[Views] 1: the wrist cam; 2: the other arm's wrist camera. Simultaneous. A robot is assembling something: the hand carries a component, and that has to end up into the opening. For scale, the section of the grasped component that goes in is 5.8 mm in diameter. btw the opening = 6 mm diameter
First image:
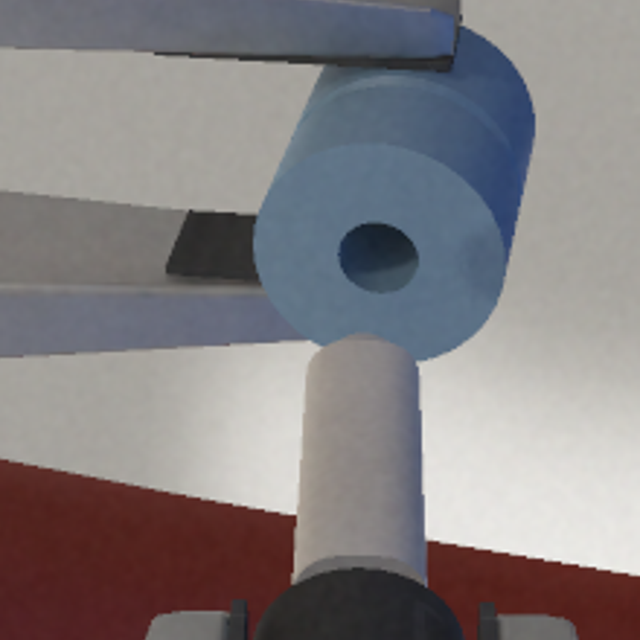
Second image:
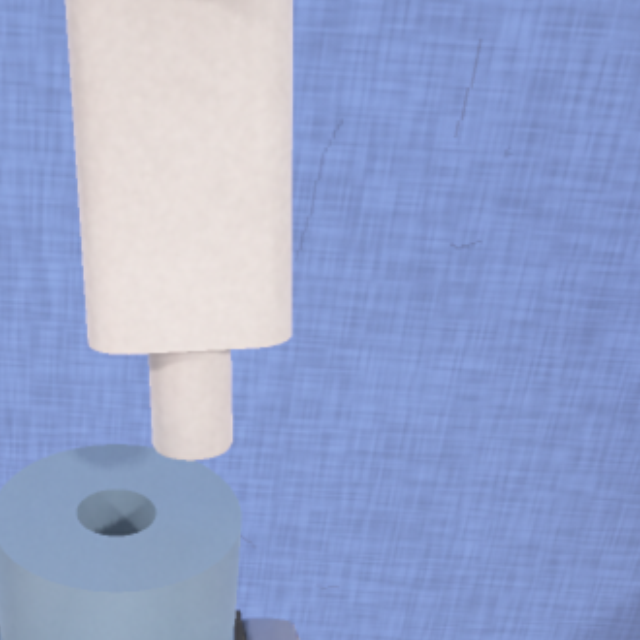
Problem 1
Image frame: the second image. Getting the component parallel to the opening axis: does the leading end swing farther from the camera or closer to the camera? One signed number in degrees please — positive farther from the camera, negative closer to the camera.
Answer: 9
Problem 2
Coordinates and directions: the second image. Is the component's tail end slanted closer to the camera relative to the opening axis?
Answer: no
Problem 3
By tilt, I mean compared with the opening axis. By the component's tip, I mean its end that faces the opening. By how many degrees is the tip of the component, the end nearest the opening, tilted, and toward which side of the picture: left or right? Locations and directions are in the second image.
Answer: 3° to the right
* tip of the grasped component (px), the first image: (363, 366)
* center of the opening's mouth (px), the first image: (378, 258)
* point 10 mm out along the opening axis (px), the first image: (354, 331)
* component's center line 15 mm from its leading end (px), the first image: (361, 483)
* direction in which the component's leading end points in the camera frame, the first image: [0.00, -0.52, 0.86]
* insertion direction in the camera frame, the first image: [0.16, -0.55, 0.82]
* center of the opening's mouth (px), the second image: (116, 512)
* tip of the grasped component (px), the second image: (192, 444)
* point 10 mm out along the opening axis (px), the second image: (116, 397)
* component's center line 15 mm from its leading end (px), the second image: (186, 239)
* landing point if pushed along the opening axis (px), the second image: (189, 512)
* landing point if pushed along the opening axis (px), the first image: (376, 321)
